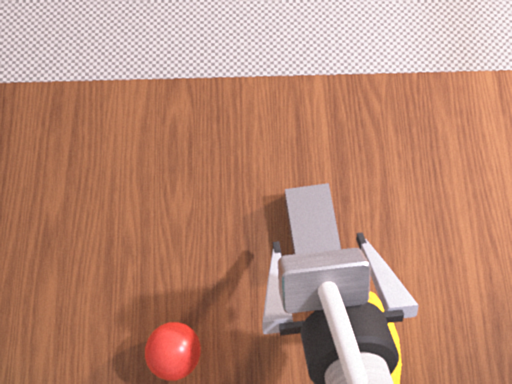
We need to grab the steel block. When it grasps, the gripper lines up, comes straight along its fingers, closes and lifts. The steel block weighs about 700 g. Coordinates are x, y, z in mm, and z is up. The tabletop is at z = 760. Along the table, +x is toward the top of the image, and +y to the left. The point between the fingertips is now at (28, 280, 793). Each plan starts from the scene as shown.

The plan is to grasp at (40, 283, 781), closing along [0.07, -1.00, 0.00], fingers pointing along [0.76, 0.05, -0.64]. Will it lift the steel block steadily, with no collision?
Yes.

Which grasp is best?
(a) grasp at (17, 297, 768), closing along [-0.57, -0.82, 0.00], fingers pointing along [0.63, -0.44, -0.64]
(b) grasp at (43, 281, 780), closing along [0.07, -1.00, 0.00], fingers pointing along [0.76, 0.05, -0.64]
(b)

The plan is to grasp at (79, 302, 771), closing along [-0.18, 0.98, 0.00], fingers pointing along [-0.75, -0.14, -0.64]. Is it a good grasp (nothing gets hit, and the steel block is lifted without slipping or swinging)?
No.

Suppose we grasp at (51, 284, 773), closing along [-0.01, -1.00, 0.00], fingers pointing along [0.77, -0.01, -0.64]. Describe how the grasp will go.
It's held firmly, and lifts cleanly.

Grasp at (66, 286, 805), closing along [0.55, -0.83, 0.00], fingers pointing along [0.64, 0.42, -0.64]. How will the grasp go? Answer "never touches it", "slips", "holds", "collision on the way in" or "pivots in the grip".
never touches it

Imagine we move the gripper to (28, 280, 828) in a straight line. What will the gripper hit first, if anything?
Nothing

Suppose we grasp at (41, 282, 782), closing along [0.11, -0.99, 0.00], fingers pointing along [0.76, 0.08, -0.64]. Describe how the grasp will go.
It's held firmly, and lifts cleanly.

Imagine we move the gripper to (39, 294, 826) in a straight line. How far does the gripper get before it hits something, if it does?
All the way

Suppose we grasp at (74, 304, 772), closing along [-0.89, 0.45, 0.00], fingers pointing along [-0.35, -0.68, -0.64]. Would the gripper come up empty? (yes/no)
yes

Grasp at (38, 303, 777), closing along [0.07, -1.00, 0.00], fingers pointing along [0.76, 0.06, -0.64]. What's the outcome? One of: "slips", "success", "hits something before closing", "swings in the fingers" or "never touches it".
hits something before closing
